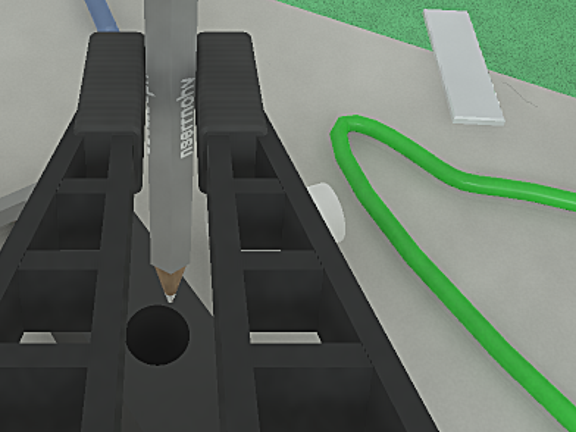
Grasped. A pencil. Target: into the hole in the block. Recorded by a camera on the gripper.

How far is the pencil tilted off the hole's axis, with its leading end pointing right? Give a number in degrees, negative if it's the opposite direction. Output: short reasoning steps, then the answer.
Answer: Leading end at (170, 301)
50 mm back along its center line: (170, 149)
If it were straight, that would be at (176, 133)
The difference has a component of 5.5 px left
At about 5.94 px/mm, that's 5.5 / 5.94 = 0.9 mm
Its rear end leans asin(0.9 / 50) = 1° that way, so its leading end points right
Answer: 1
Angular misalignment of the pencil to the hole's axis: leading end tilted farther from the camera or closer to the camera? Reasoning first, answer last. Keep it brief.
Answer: If it were straight, the pencil would be seen about 32° from end-on
It's seen about 28° from end-on
Its rear end leans 32 - 28 = 4° closer to the camera, so its leading end points farther from the camera
Answer: farther
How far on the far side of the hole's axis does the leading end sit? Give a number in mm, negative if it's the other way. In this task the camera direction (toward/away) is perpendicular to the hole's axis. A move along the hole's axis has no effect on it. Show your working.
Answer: Leading end at (170, 301), hole at (157, 334)
Gap along the axis ≈ 18.5 mm
Pushed straight in, it lands at (168, 349)
Its miss has a component of 14.7 px closer to the camera
Scale that way ≈ 4.28 px/mm
Offset = 14.7 / 4.28 = 3.4 mm
Answer: -3.4
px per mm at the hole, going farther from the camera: 4.2
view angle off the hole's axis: 30°
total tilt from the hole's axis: 4°
